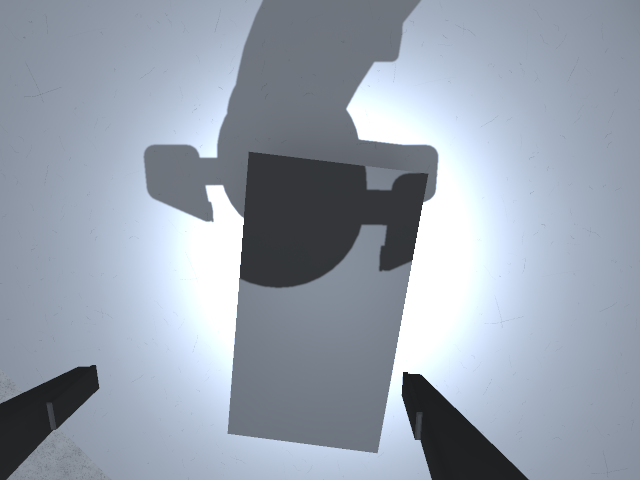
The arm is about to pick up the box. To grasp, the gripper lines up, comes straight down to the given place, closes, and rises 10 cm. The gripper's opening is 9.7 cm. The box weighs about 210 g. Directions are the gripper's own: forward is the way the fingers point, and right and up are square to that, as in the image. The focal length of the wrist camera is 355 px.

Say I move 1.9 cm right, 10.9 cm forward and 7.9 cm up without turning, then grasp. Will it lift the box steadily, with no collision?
No.
